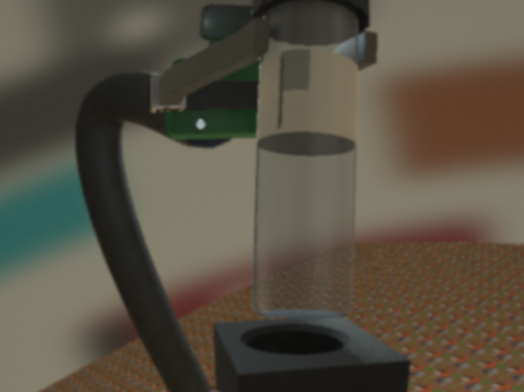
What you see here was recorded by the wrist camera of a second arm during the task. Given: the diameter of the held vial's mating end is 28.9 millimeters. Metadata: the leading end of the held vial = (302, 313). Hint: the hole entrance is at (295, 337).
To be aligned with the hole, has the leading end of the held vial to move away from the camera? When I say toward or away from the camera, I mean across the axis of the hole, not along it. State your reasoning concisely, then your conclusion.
Tip at (302, 313), hole at (295, 337)
Gap along the axis ≈ 9.5 mm
Pushed straight in, it lands at (301, 344)
Its miss has a component of 6.9 px towards the camera
Scale that way ≈ 0.93 px/mm
Offset = 6.9 / 0.93 = 7.4 mm
Final answer: Yes
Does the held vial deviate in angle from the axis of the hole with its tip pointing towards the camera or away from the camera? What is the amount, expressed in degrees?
7° towards
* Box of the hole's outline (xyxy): [246, 325, 344, 352]
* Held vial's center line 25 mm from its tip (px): (304, 228)
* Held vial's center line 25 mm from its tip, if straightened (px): (304, 228)
